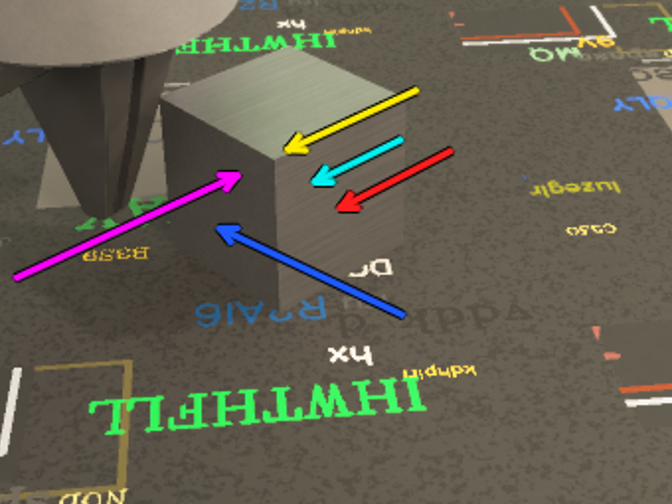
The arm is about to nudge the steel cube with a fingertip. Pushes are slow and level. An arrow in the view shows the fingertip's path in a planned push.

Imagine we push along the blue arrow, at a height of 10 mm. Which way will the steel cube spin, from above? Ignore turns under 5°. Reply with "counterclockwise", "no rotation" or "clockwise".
clockwise
